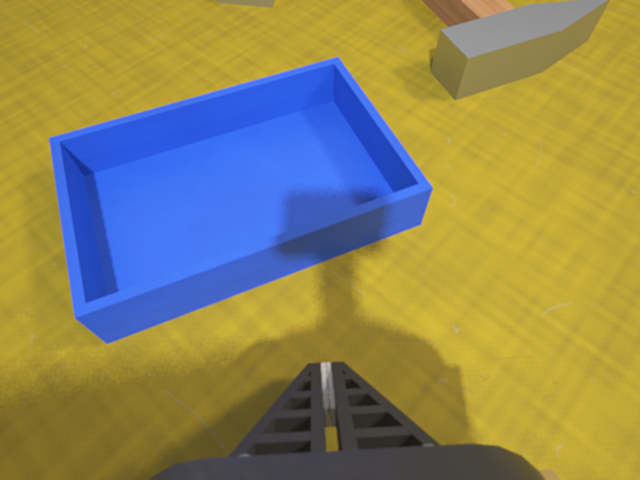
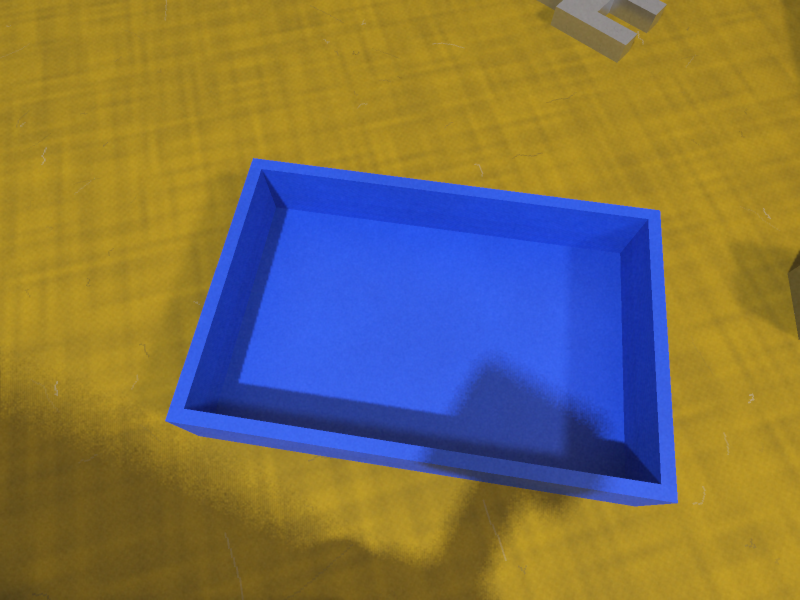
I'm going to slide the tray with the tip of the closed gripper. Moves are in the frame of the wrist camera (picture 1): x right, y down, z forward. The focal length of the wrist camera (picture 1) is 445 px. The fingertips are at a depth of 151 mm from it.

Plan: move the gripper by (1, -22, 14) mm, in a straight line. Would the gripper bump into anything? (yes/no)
no
